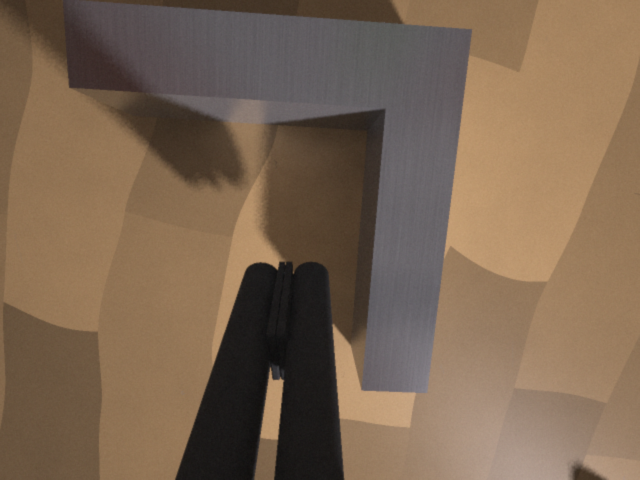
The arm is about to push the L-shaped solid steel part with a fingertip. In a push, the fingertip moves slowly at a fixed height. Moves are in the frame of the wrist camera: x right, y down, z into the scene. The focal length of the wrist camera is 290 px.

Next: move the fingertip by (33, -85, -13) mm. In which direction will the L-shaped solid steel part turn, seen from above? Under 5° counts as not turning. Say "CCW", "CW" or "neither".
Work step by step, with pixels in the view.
The push goes from (287, 281) to (386, 18).
In the view, it goes mostly up.
The center of mass is at (332, 160). Projected to the push's height, it's at (334, 156).
The push's line passes through the center of mass.
Pushing up, through the center of mass, slides it with almost no turn.
Answer: neither
